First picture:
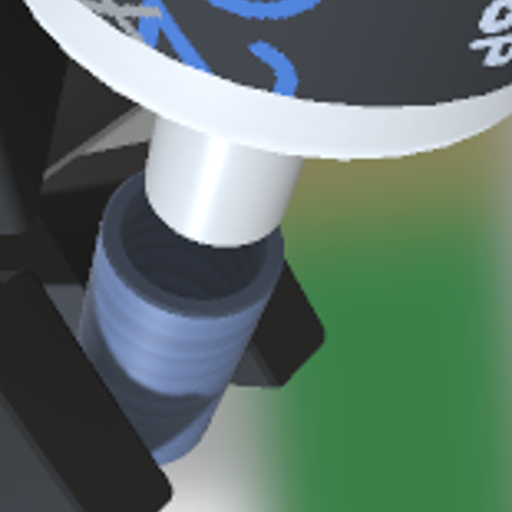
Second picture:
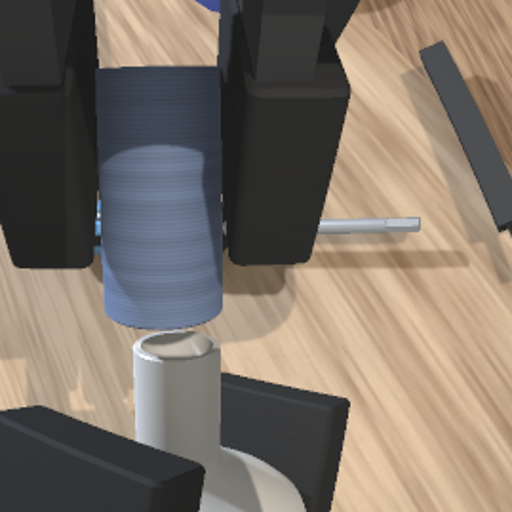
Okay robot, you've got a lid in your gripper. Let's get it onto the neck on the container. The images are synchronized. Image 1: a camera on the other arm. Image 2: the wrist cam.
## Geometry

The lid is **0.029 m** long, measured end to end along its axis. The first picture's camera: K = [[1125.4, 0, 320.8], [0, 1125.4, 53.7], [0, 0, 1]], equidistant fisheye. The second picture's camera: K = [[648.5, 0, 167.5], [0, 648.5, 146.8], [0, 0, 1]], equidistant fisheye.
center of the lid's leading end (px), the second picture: (163, 309)
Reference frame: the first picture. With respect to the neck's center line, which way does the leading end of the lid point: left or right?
right
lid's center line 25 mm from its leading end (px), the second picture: (158, 99)
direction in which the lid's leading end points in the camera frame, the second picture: [0.02, 0.99, 0.10]
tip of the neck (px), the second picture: (176, 344)
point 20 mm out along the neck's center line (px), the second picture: (174, 181)
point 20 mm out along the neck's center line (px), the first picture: (177, 326)
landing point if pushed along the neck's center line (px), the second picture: (164, 344)
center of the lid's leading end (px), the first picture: (194, 235)
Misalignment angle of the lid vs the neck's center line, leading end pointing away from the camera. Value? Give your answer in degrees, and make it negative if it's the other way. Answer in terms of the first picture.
-1
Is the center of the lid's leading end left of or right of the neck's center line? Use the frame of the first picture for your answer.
left
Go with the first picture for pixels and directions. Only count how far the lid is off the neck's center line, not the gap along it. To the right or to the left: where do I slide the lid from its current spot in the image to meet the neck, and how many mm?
To the right, 1 mm
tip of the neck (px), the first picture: (216, 187)
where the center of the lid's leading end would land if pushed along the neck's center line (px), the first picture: (204, 199)
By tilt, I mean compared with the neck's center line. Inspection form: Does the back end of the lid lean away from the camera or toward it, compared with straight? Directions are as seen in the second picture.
The back end leans 2° toward the camera.
